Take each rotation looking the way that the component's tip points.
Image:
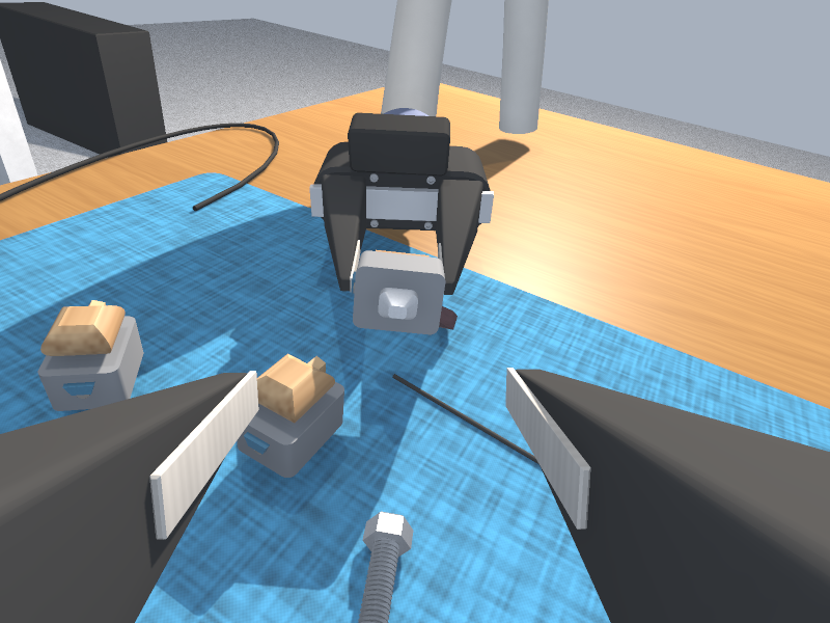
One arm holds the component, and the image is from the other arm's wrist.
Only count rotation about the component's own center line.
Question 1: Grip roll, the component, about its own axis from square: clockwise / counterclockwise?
Counterclockwise

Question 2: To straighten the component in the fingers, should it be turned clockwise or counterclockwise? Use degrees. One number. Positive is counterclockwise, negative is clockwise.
-4
